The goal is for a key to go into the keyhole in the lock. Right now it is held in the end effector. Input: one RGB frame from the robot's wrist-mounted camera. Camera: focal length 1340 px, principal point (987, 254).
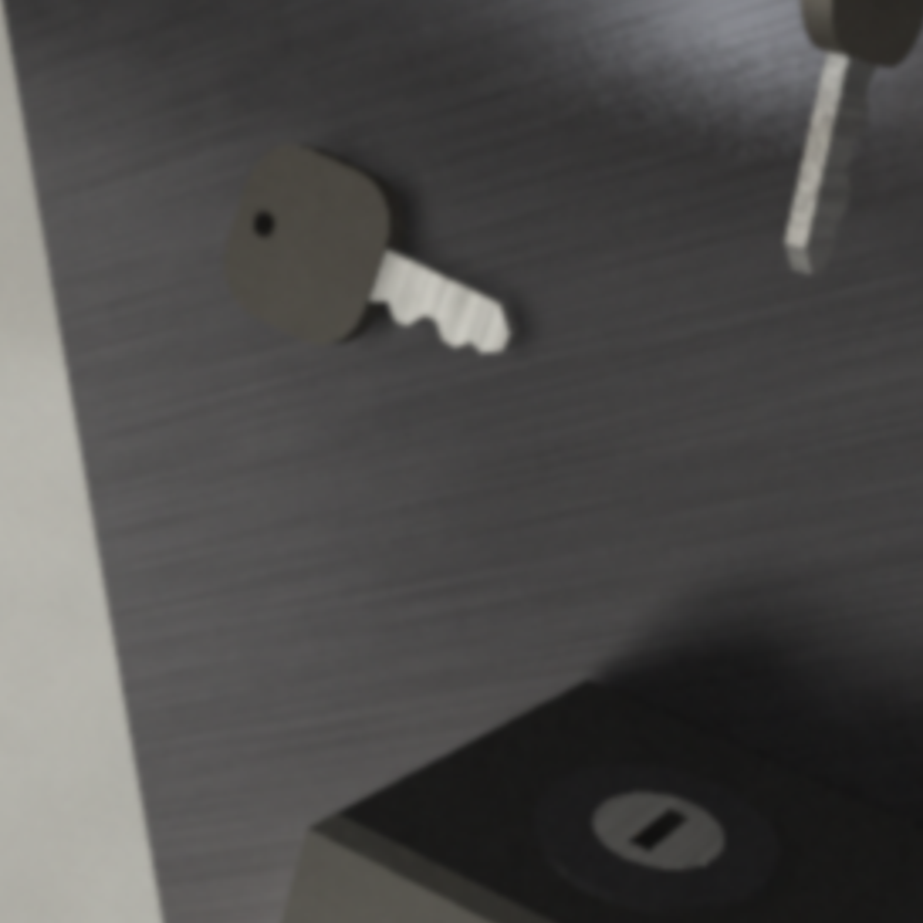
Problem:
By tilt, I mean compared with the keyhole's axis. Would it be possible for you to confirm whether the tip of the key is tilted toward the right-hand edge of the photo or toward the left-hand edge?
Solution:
It is tilted toward the right-hand edge.
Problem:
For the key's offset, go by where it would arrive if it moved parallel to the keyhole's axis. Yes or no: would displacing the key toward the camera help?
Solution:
No
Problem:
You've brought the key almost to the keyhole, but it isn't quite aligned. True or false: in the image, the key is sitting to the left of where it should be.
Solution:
True
